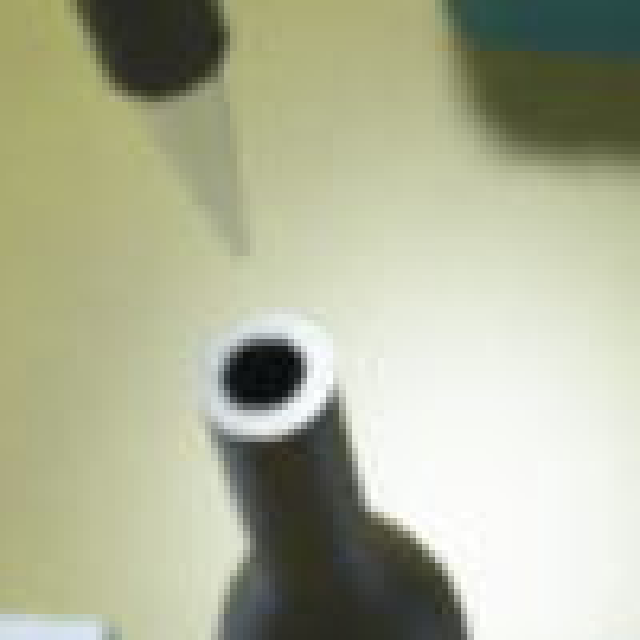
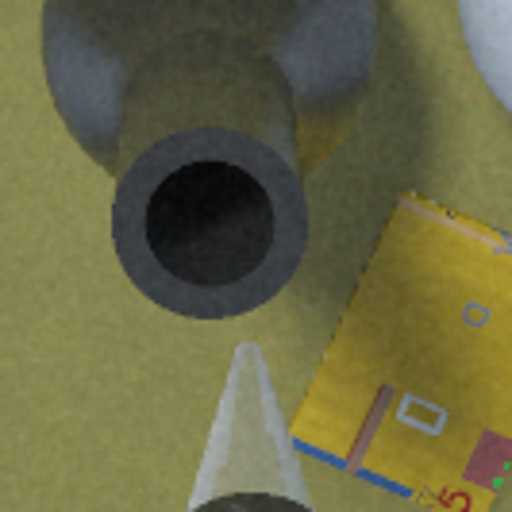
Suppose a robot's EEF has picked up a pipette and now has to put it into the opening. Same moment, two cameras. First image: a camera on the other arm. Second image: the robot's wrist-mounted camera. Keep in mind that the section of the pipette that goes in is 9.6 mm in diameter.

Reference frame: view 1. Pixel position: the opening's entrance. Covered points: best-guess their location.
(264, 374)
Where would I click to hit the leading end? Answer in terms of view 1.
(240, 250)
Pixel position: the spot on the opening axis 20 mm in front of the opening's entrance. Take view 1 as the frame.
(234, 273)
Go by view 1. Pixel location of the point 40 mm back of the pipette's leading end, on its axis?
(153, 18)
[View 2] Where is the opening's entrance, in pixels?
(209, 223)
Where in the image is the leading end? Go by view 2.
(248, 355)
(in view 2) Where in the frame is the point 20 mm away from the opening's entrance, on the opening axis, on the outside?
(210, 300)
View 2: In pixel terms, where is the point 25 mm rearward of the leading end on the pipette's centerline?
(250, 509)
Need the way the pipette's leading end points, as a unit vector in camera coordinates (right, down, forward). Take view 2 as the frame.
[0.01, -0.18, 0.98]
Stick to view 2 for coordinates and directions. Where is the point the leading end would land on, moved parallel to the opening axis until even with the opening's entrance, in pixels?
(243, 243)
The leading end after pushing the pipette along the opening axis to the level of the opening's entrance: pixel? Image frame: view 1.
(281, 391)
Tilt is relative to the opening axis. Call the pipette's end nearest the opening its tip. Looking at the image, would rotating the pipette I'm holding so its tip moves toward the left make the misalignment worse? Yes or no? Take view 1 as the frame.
No
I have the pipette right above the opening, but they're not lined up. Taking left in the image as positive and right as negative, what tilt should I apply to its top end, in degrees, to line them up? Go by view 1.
-2.4°
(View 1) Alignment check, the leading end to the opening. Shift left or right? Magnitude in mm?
Left, 1.2 mm
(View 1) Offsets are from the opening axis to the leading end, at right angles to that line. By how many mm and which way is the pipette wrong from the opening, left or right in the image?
1.2 mm right
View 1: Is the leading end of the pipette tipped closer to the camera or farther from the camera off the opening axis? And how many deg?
Farther, 2.6 degrees
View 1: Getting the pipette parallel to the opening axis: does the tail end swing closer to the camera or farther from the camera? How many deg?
Farther, 2.6 degrees
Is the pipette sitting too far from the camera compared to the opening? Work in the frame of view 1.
No
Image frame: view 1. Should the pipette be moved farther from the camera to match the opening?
Yes
